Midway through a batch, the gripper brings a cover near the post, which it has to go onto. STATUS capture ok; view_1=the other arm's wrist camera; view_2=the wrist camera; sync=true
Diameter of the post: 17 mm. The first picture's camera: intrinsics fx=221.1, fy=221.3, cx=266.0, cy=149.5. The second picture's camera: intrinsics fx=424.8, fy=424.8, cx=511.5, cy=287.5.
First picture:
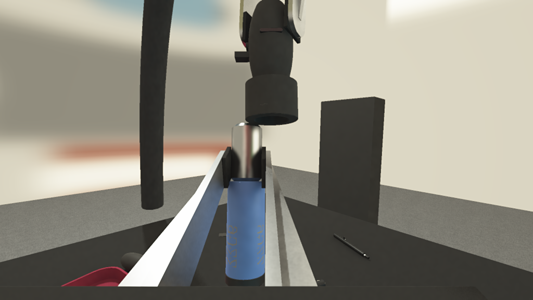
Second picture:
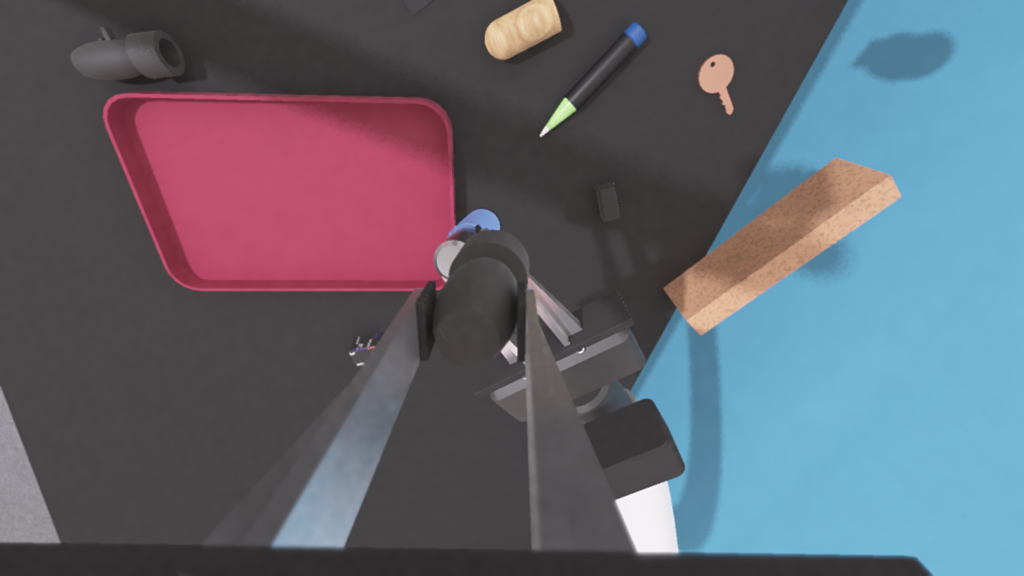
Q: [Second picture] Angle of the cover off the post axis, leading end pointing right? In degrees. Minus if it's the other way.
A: -1
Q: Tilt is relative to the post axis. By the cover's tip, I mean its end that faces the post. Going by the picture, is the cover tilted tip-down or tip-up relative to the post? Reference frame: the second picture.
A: tip-up
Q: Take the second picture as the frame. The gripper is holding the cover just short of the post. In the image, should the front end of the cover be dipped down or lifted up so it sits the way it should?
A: down
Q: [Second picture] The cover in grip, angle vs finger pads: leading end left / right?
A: Right
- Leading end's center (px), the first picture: (271, 120)
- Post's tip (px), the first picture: (247, 125)
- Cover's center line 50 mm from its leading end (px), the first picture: (270, 30)
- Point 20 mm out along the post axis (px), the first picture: (247, 91)
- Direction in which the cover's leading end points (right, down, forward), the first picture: [0.01, 1.00, -0.09]
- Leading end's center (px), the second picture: (493, 264)
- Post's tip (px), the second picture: (453, 262)
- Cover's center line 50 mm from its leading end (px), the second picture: (474, 319)
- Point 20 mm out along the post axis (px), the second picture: (441, 277)
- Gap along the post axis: 0.9 mm
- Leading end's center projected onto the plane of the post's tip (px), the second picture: (494, 263)
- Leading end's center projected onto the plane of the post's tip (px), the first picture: (271, 122)
